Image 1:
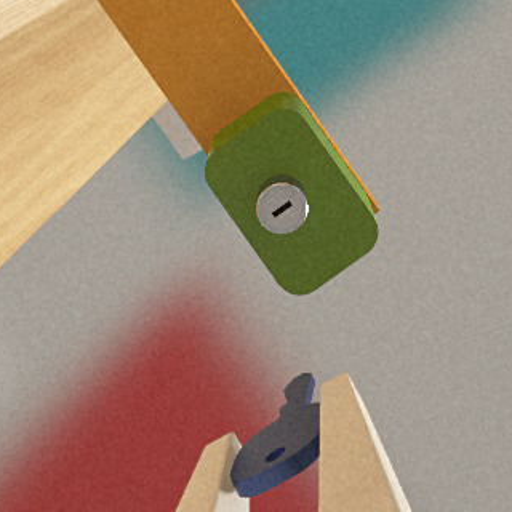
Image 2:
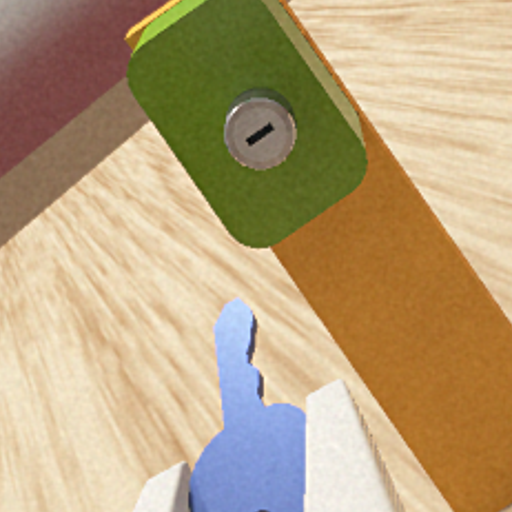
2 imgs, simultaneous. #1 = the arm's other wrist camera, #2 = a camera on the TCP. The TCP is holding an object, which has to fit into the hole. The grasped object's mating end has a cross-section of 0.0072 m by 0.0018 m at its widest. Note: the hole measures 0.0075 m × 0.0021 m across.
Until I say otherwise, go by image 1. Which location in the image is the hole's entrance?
[282, 209]
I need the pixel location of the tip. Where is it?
[300, 379]
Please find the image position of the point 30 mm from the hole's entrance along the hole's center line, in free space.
[284, 252]
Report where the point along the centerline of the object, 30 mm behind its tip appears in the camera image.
[283, 447]
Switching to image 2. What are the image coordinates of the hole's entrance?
[260, 134]
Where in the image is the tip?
[234, 305]
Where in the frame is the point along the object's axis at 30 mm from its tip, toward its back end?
[258, 489]
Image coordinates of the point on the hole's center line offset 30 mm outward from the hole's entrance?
[257, 190]
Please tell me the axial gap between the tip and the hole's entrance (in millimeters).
79.7 mm
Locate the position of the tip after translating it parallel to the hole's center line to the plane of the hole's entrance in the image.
[249, 117]
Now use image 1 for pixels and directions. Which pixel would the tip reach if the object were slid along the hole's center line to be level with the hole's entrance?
[289, 221]
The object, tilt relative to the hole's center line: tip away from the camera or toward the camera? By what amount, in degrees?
Away, 15°
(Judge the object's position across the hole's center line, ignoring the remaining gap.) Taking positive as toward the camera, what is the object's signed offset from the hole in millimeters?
-4.2 mm
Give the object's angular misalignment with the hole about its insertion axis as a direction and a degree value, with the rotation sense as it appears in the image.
clockwise 7 deg
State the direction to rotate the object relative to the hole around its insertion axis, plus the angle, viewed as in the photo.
counterclockwise, 7°
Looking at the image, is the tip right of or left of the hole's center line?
Right
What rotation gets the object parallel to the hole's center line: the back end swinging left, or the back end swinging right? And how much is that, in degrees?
Right, 8°
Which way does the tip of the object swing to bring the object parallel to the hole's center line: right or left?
Left
